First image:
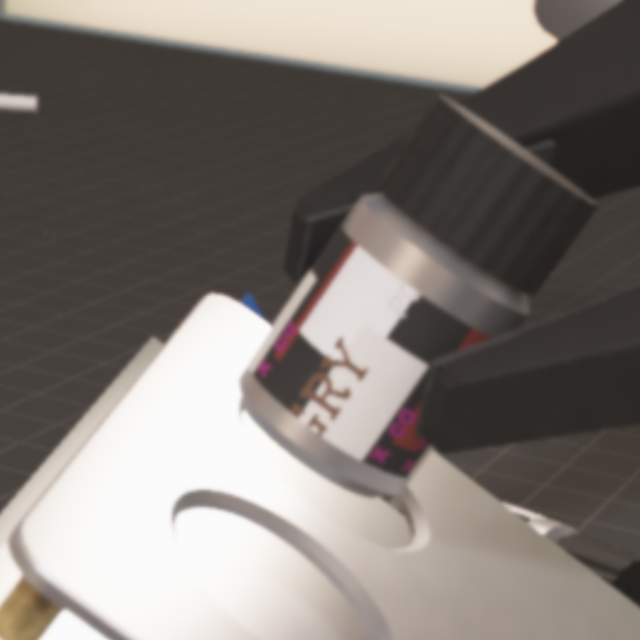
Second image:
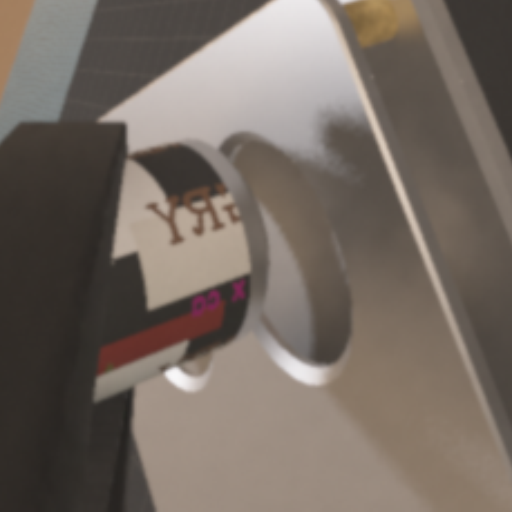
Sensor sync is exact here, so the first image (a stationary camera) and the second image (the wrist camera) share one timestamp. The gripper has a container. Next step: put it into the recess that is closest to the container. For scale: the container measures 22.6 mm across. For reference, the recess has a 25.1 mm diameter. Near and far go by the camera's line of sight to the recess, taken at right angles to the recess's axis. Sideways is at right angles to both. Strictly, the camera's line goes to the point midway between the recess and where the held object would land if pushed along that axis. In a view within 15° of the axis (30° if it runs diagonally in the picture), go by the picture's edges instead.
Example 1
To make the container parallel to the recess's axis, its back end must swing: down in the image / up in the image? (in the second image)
down

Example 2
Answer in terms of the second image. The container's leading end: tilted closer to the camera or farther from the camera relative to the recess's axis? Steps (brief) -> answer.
Leading end at x=218, y=233
10 mm back along its center line: x=145, y=258
If it were straight, that would be at x=141, y=265
The difference has a component of 4.8 px closer to the camera
At about 3.43 px/mm, that's 4.8 / 3.43 = 1.4 mm
Its back end leans asin(1.4 / 10) = 8° that way, so its leading end points farther from the camera
Final answer: farther

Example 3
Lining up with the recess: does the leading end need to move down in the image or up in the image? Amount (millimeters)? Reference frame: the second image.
down, 4.4 mm

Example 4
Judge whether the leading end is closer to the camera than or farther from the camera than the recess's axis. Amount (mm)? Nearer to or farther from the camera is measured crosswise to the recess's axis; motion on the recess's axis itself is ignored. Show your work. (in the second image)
The second image: leading end at x=218, y=233, recess at x=274, y=255
The first image: leading end at x=311, y=448, recess at x=334, y=468
Let g be the gap along the axis, d the offset away from the second image's camera, and s the offset downward in the second image
s ≈ -4.4 mm
In the second image it looks 5.1 mm out along the axis: 0.89 g + 0.46 d + 0.01 s = 5.1
In the first image it looks 0.1 mm out along the axis: 0.94 g - 0.35 d + 0.05 s = 0.1
Solving: g = 2.6 mm, d = 6.1 mm
Final answer: farther, 6.1 mm
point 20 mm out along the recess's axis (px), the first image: x=438, y=339
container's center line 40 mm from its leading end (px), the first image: x=515, y=155
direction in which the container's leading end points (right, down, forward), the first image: [-0.57, 0.80, 0.18]
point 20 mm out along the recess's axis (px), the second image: x=111, y=326
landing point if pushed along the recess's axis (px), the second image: x=237, y=226
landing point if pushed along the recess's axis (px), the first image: x=297, y=465

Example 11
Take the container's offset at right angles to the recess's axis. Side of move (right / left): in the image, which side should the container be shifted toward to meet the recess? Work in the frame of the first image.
Right

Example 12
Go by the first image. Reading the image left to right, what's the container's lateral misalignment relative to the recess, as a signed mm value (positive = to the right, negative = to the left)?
-3.6 mm
